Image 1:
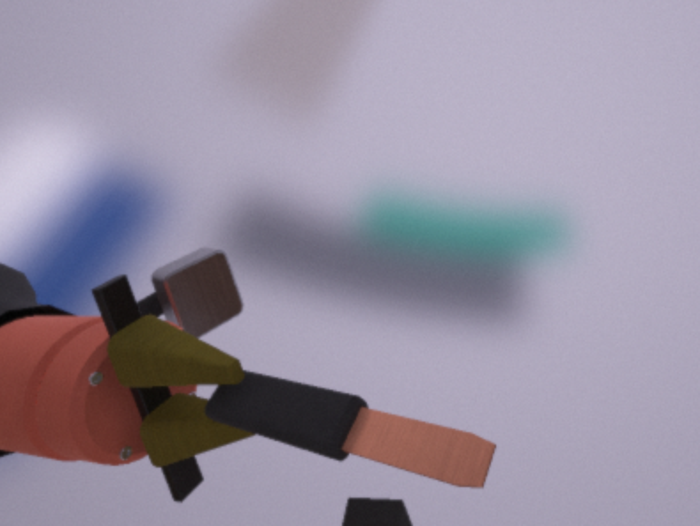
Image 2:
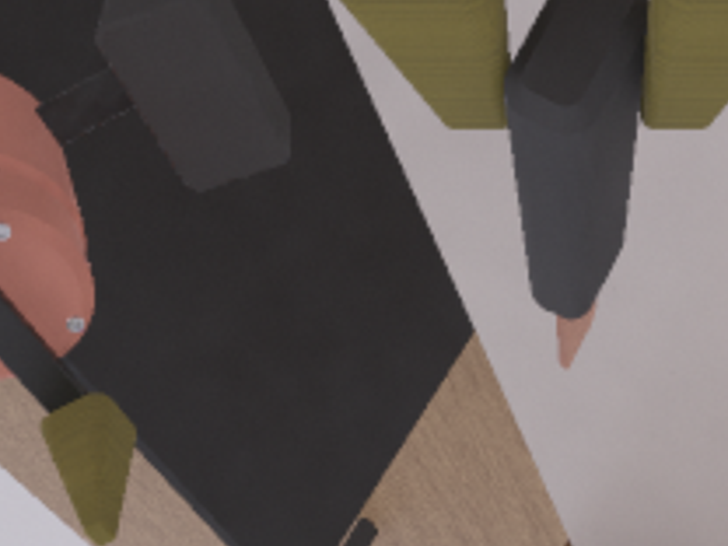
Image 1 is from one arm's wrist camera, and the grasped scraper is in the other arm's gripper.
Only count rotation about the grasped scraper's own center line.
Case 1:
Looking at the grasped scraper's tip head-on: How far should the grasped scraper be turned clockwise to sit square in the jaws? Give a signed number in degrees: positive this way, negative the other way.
27
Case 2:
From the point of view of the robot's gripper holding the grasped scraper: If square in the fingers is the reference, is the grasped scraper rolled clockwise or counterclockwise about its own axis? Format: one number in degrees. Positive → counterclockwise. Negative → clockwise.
-27
